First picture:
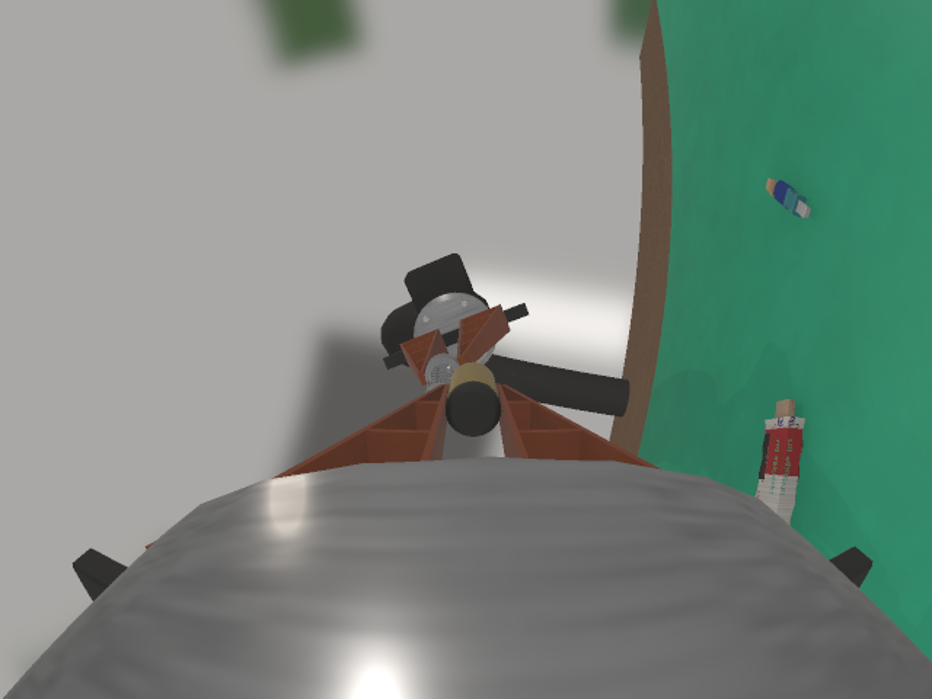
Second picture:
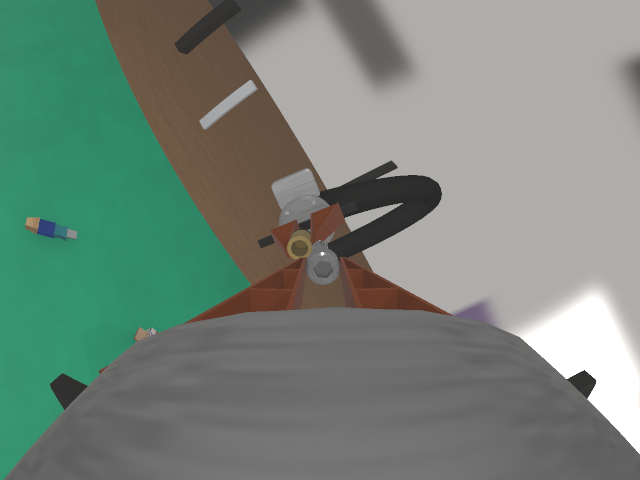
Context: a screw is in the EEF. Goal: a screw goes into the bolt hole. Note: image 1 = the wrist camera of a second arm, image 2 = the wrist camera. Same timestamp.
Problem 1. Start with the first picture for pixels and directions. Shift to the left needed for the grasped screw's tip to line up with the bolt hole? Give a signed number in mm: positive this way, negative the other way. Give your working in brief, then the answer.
Leading end at [439, 396], bolt hole at [472, 383]
Gap along the axis ≈ 0.3 mm
Pushed straight in, it lands at [439, 396]
Its miss has a component of 31.6 px to the left
Scale that way ≈ 2.47 px/mm
Offset = 31.6 / 2.47 = 12.8 mm
So: -12.8
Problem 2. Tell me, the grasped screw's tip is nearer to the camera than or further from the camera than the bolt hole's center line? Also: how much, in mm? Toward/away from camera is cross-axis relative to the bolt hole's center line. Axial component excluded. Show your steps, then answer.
The first picture: leading end at [439, 396], bolt hole at [472, 383]
The second picture: leading end at [319, 248], bolt hole at [299, 248]
Let g be the gap along the axis, d the offset away from the first picture's camera, and s the offset to the right in the first picture
s ≈ -12.8 mm
In the first picture it looks -4.8 mm out along the axis: 0.27 g - 0.95 d - 0.15 s = -4.8
In the second picture it looks -3.9 mm out along the axis: 0.25 g + 0.68 d + 0.69 s = -3.9
Solving: g = 0.3 mm, d = 7.2 mm
So: 7.2 mm further
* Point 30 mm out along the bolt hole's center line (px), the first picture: [472, 367]
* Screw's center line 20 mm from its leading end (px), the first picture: [441, 383]
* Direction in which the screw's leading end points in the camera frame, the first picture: [0.02, 0.17, -0.99]
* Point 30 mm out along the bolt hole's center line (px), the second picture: [296, 260]
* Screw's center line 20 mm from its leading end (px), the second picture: [321, 255]
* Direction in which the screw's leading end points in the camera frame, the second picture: [-0.04, -0.21, 0.98]
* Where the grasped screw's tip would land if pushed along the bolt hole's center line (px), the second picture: [319, 248]
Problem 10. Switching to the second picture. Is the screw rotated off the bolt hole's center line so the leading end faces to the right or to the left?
Left
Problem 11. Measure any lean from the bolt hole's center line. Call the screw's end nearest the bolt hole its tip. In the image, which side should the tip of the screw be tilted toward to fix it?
Right
